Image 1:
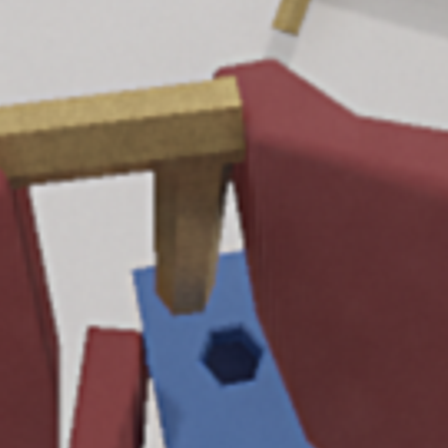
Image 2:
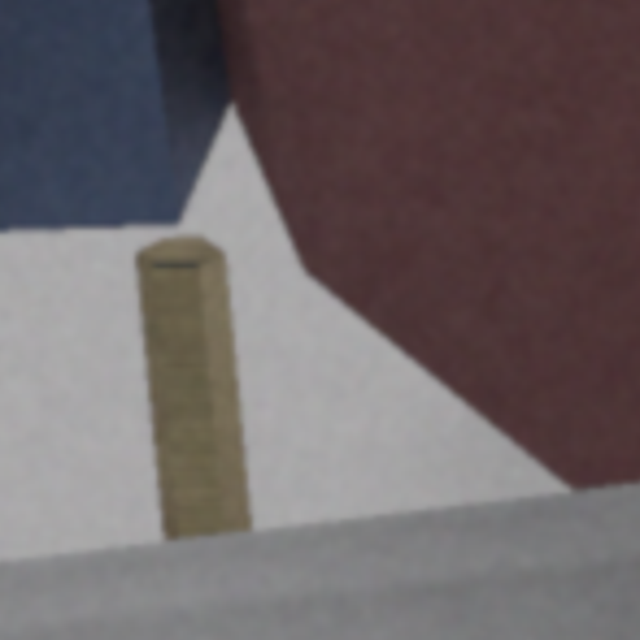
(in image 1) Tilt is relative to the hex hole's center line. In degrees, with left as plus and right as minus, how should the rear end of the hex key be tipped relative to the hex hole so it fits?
+2°
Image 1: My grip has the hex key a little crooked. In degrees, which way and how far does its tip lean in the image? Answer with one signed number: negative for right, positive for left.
2°
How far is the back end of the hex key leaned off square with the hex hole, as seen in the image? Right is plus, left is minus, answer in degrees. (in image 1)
2°
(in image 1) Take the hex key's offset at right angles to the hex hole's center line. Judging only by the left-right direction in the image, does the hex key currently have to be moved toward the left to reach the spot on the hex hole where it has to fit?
No
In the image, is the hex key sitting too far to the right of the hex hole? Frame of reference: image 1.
No
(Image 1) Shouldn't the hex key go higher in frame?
No
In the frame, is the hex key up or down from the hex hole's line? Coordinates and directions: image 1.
It's up from the line in the frame.
